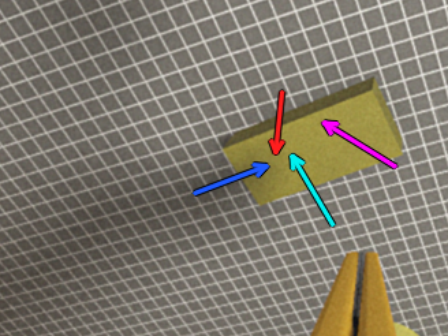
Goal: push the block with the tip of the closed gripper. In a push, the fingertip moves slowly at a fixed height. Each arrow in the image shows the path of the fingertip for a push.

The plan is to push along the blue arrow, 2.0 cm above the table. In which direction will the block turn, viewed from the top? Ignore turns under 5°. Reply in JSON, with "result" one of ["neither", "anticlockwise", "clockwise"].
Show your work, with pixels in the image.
The push goes from [195, 193] to [266, 166].
In the image, it goes mostly right.
The center of mass is at [315, 143]. Projected to the push's height, it's at [313, 148].
The push's line passes through the center of mass.
Pushing right, through the center of mass, slides it with almost no turn.
Answer: {"result": "neither"}
